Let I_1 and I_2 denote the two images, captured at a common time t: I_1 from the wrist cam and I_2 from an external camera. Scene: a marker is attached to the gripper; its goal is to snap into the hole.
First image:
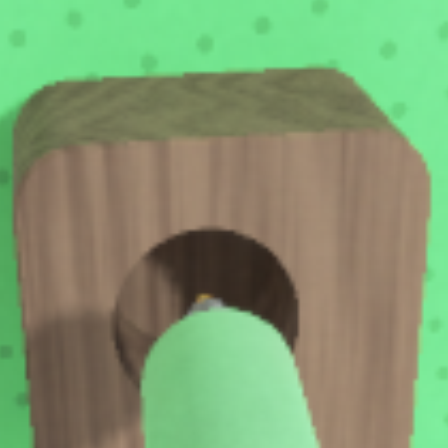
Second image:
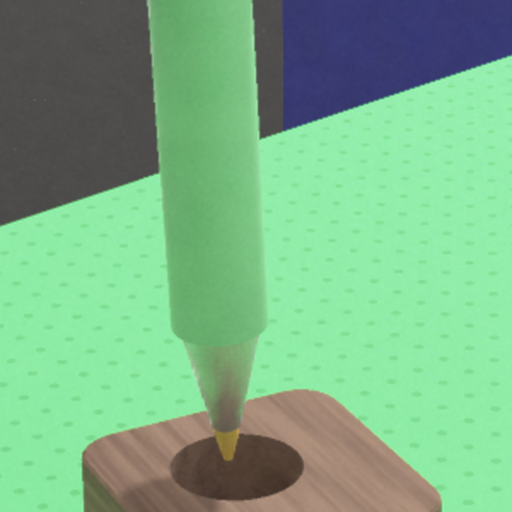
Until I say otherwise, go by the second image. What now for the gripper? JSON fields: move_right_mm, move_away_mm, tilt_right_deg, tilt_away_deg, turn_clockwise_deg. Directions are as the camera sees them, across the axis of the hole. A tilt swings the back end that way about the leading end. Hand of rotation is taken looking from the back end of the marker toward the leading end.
{"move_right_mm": 1.5, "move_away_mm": -2.8, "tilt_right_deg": 2, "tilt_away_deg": 2, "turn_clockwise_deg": 0}
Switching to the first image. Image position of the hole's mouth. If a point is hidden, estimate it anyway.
x=206, y=325
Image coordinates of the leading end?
x=204, y=301
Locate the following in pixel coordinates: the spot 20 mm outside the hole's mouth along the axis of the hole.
x=224, y=383
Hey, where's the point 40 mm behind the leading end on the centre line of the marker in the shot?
x=226, y=431
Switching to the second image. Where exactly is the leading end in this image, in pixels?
x=228, y=458
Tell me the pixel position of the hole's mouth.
x=237, y=466
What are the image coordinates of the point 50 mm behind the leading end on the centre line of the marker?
x=212, y=209
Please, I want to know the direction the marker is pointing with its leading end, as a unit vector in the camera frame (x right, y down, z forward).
[0.03, 0.92, 0.40]
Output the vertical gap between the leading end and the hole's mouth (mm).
0.2 mm
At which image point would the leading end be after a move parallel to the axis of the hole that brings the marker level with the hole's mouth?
x=228, y=459
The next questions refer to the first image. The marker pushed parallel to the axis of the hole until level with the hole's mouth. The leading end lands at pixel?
x=204, y=300
